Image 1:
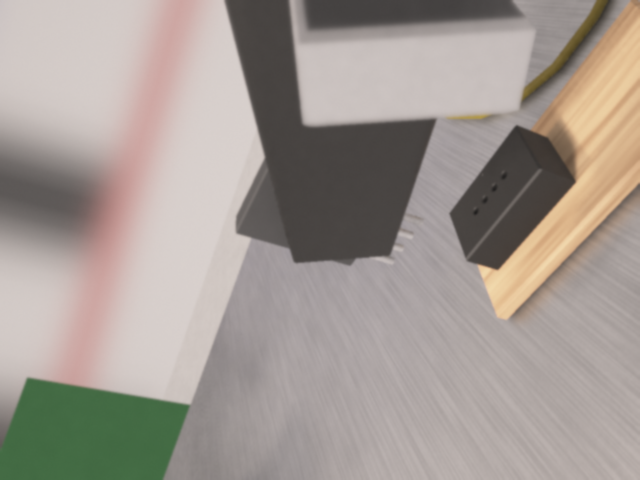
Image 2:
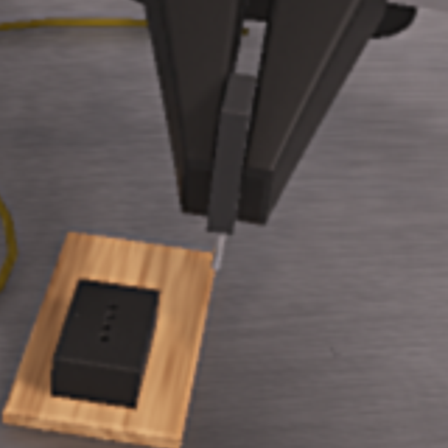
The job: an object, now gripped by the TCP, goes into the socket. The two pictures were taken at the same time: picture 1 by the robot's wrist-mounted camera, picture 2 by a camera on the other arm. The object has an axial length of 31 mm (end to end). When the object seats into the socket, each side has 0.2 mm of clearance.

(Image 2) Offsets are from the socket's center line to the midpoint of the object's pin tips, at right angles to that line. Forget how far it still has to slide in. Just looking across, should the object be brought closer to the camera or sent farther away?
farther away
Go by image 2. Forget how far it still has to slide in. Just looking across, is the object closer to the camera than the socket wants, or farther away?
closer
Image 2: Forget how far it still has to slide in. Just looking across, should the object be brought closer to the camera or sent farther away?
farther away
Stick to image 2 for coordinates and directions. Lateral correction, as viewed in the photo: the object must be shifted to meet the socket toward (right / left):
Left
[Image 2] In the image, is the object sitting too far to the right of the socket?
Yes
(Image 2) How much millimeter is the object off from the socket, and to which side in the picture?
18.2 mm to the right
